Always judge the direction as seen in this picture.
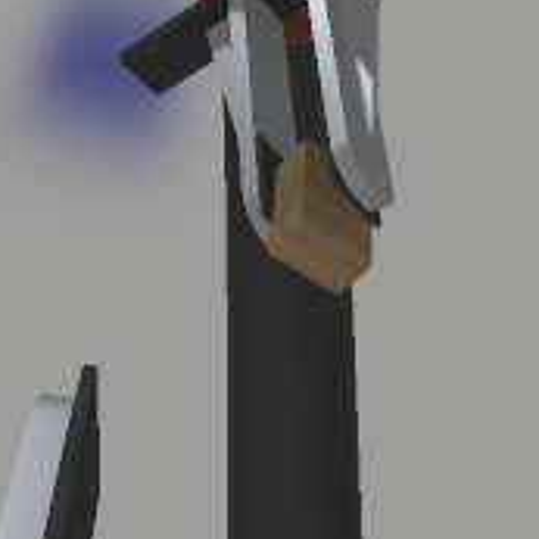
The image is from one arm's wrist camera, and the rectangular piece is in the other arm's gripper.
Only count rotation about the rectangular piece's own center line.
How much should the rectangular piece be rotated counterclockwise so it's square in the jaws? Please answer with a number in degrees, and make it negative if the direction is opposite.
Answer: -18
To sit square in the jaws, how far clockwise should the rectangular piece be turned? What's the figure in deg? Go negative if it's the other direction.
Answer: +18
